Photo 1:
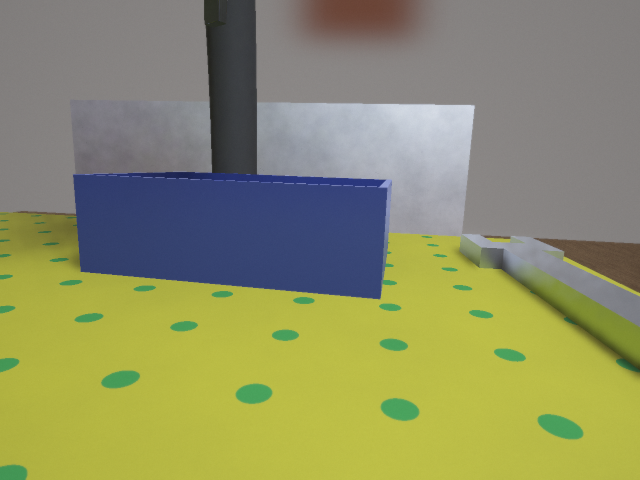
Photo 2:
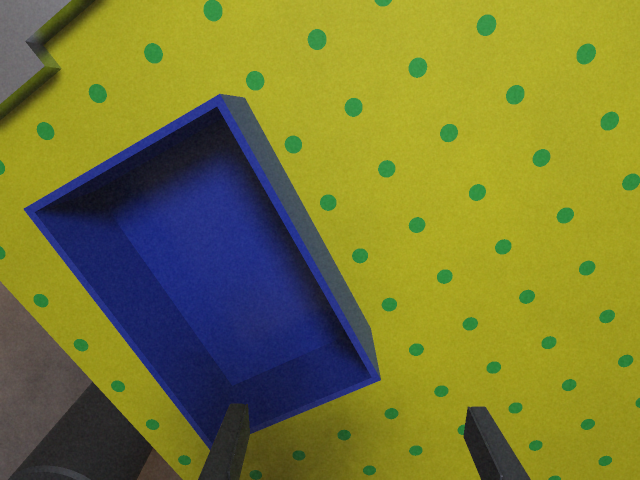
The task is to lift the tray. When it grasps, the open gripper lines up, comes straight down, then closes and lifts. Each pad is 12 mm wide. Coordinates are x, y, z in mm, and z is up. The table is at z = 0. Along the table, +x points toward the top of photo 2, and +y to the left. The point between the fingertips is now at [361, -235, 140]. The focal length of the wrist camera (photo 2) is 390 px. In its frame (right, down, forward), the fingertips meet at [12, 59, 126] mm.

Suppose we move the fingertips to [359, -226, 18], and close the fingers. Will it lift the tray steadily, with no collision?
Yes.
